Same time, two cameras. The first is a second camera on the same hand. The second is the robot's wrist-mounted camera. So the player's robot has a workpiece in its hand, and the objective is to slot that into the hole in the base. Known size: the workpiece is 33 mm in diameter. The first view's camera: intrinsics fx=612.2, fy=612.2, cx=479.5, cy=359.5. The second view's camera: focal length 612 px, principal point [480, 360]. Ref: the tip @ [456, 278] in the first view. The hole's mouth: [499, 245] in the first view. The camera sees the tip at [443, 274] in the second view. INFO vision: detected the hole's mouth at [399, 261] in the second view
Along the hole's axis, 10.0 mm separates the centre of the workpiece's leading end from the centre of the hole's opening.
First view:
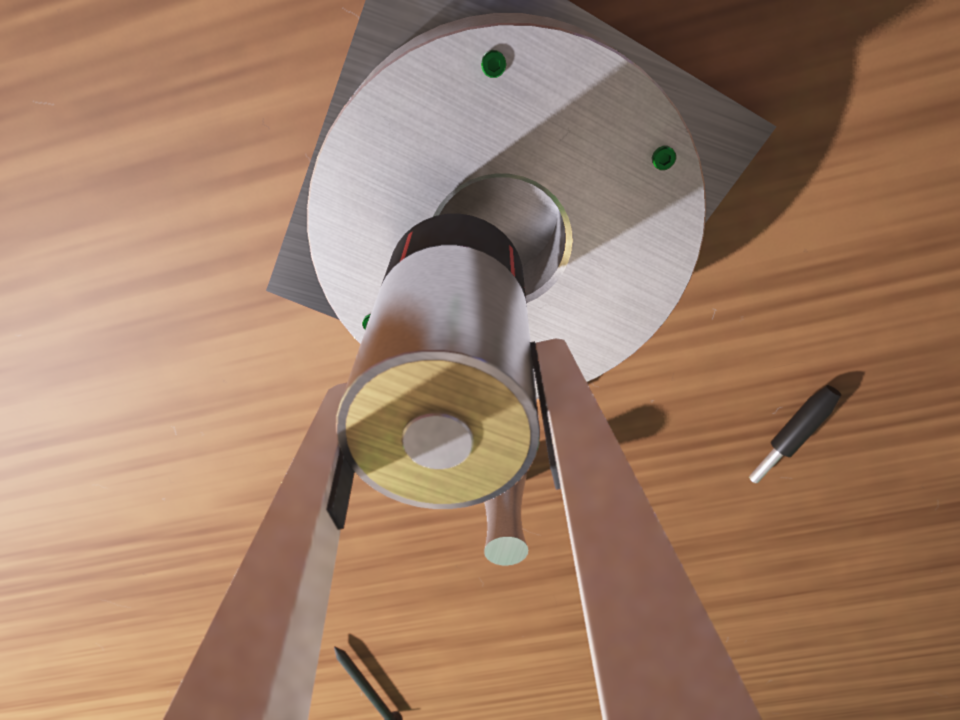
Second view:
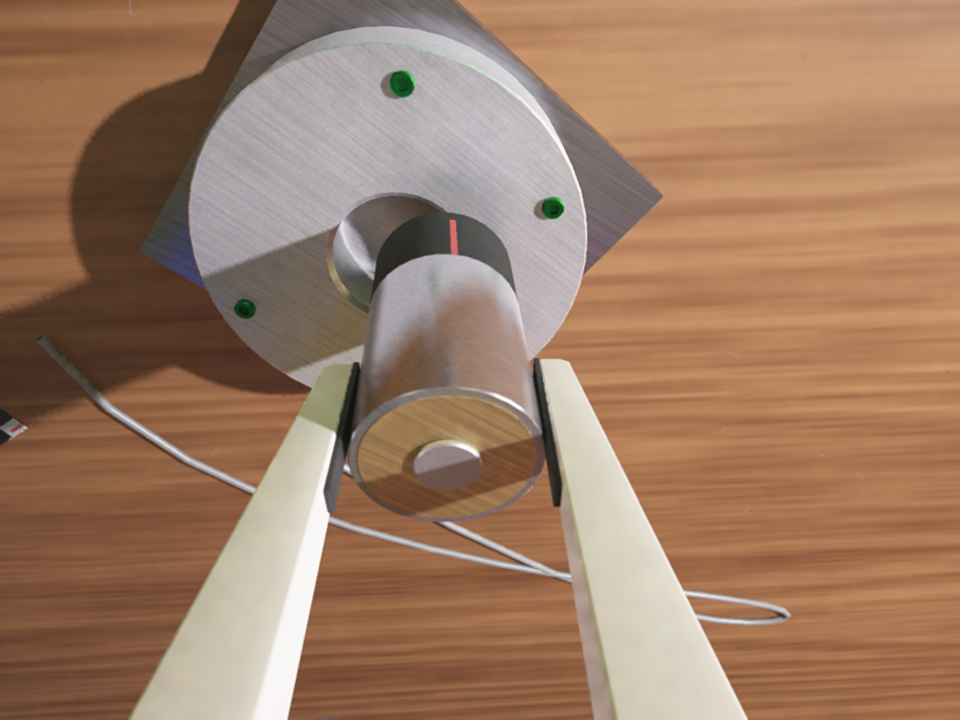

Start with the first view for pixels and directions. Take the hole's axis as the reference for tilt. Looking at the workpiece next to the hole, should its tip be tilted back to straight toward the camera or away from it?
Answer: Its tip should be tilted back toward the camera.

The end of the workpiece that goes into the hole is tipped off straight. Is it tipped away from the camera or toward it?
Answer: away

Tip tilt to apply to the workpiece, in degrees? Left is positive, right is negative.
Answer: +1.6°

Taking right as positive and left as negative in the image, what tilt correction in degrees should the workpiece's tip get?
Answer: -1.6°

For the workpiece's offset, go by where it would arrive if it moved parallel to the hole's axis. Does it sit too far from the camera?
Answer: Yes.

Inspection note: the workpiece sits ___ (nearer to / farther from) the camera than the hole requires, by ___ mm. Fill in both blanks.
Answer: Farther from, 3.8 mm
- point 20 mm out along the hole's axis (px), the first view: [503, 281]
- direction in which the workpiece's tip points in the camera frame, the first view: [0.01, -0.54, 0.84]
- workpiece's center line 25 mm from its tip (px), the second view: [445, 334]
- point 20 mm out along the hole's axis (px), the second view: [393, 301]
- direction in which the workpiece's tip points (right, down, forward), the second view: [-0.06, -0.62, 0.78]
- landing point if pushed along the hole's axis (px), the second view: [444, 255]
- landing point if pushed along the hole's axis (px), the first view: [456, 260]

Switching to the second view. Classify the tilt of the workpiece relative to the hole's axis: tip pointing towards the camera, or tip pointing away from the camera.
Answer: towards

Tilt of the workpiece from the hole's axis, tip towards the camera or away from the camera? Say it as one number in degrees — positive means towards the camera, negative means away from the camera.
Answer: 2.1
